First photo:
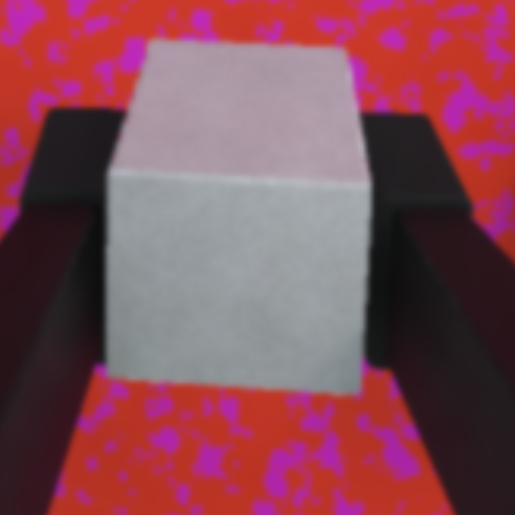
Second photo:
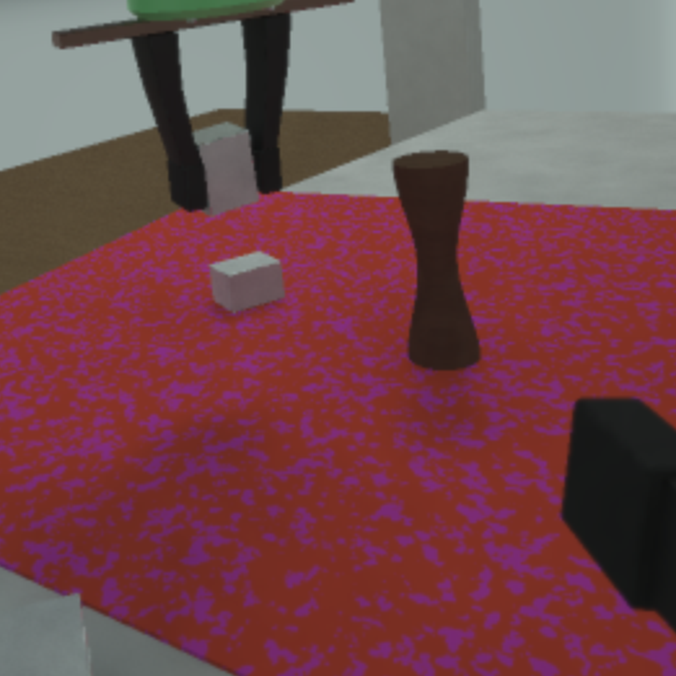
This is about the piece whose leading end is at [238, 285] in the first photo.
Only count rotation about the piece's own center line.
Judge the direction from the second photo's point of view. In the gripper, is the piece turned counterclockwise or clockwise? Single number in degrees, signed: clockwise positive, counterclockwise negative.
-4.4
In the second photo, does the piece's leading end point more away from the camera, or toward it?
toward
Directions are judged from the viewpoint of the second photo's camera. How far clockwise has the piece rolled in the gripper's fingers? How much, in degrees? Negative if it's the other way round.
-4.4
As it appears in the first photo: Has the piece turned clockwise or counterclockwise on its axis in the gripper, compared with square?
clockwise
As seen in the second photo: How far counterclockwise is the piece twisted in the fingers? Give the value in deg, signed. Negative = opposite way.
4.4
